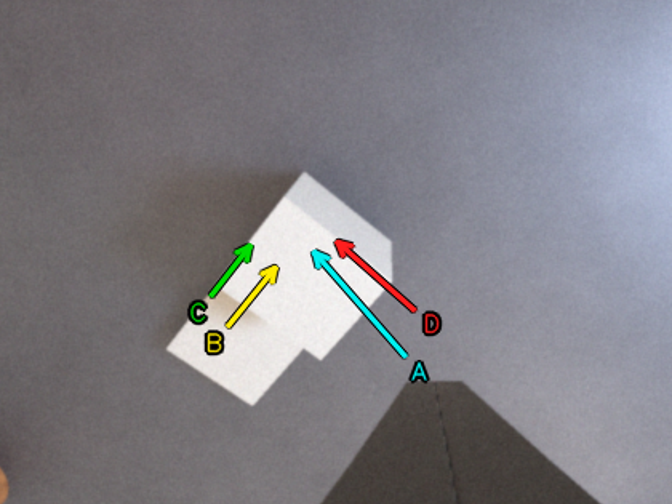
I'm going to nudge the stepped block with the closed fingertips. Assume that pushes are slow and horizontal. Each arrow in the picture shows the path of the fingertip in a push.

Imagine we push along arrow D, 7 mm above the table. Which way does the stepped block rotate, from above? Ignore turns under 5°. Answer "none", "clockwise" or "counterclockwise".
counterclockwise
